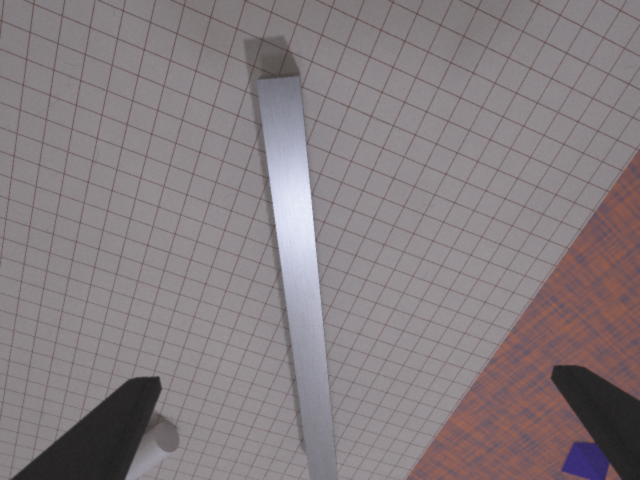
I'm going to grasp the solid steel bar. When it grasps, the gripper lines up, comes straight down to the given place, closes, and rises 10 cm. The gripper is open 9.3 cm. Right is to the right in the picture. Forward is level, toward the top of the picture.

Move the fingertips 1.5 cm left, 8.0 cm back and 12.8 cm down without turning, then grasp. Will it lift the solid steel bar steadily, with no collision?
Yes.

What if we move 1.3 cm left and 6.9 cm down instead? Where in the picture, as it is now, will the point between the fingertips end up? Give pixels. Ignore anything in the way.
(304, 250)

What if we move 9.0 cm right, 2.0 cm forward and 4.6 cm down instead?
(625, 221)

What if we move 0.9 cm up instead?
(362, 406)

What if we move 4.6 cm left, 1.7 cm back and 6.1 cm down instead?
(216, 301)
